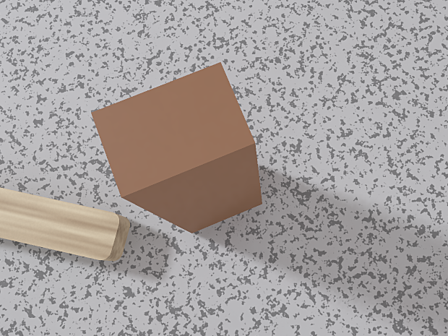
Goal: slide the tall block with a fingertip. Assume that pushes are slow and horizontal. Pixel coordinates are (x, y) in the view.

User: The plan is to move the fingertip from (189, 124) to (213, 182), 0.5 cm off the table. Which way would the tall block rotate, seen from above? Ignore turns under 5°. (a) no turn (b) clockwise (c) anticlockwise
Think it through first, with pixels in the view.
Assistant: In the view, it goes mostly down.
The center of mass is at (202, 171). Projected to the push's height, it's at (216, 193).
The push's line passes through the center of mass.
Pushing down, through the center of mass, slides it with almost no turn.
Answer: a
